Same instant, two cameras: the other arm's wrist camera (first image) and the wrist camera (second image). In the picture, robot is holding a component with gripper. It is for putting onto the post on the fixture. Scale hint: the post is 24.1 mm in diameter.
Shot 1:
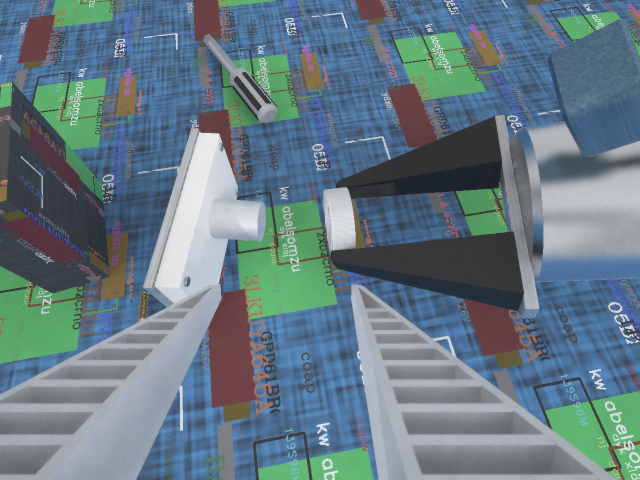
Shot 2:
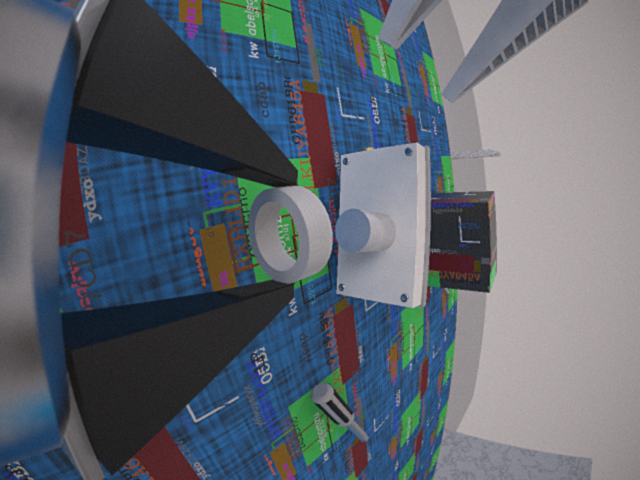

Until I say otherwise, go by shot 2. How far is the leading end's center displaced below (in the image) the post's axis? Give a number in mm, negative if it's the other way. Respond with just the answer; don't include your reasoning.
1.8
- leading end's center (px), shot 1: [327, 222]
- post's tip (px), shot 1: [261, 221]
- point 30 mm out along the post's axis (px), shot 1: [311, 224]
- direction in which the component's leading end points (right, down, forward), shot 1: [-0.99, 0.12, -0.06]
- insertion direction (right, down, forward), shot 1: [-1.00, -0.07, 0.05]
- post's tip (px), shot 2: [352, 230]
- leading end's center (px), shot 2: [298, 231]
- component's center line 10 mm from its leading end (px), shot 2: [281, 235]
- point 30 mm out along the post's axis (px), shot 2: [313, 228]
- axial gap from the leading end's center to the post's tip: 39.9 mm
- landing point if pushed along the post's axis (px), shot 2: [352, 233]
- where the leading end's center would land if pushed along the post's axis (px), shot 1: [262, 218]
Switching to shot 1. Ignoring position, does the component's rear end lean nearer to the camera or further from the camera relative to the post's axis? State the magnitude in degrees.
6° further
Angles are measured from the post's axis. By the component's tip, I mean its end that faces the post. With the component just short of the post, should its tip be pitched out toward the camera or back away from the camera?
Back away from the camera
